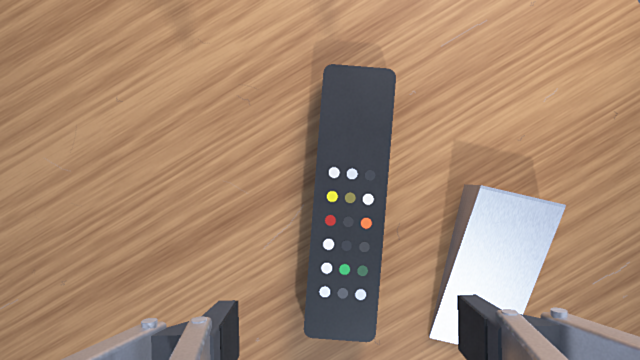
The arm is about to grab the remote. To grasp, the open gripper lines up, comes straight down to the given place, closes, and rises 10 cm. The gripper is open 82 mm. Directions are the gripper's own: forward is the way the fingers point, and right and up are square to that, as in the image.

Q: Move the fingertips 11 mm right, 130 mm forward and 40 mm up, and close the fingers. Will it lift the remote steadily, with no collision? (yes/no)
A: yes

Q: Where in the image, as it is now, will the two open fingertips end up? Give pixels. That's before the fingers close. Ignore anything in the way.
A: [289, 199] and [406, 196]

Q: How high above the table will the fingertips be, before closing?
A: 5 mm
